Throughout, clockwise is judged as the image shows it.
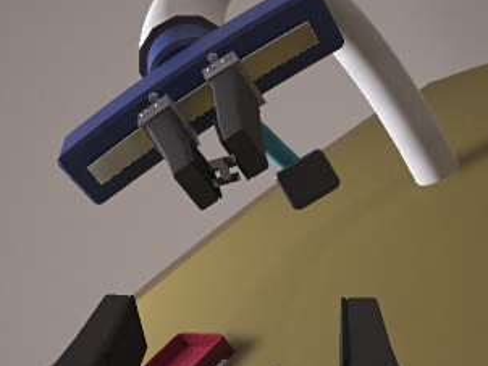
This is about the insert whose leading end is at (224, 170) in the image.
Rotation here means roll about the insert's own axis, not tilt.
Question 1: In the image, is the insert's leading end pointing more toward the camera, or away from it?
Toward

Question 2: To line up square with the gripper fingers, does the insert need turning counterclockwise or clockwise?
Counterclockwise
